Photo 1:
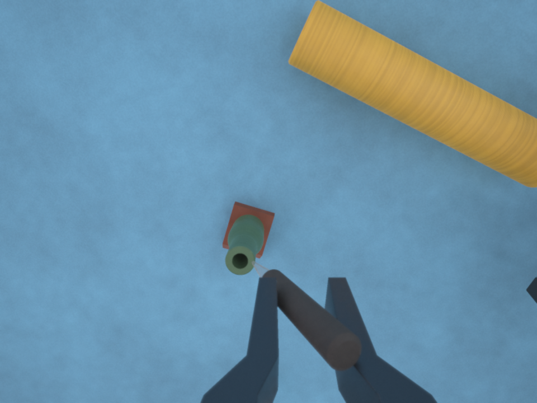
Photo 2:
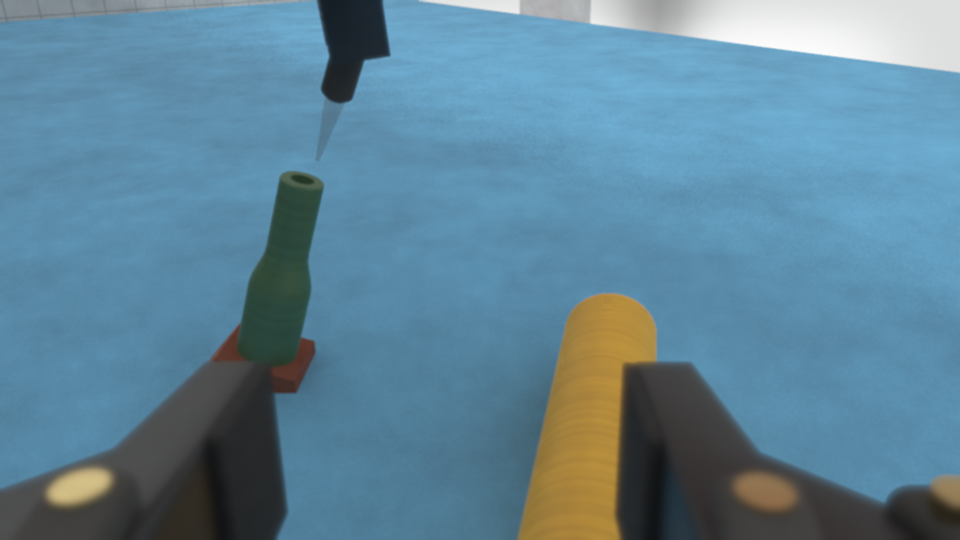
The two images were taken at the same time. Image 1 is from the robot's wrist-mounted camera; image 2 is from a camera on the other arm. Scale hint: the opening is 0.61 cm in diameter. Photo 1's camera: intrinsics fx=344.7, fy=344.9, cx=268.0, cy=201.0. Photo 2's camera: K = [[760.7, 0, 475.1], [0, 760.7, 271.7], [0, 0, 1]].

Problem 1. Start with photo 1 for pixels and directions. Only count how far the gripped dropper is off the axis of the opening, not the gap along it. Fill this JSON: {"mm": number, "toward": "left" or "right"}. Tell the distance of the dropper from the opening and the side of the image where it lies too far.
{"mm": 4.7, "toward": "right"}

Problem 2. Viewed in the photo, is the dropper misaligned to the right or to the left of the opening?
Right

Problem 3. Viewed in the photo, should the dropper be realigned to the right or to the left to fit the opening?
Left

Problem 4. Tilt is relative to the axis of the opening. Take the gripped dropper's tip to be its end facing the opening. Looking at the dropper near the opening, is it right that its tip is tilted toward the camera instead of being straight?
No

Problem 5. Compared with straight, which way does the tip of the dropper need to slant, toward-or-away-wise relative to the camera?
Toward the camera

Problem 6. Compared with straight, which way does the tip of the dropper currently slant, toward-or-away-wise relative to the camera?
Away from the camera

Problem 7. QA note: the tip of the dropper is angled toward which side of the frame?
Left

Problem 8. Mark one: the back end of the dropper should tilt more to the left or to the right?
left

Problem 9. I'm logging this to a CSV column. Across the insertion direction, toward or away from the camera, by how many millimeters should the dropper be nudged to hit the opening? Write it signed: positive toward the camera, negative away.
-3.0

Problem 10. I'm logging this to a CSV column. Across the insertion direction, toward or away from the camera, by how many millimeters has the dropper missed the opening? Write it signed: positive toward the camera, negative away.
3.0

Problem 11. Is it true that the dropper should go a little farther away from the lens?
Yes
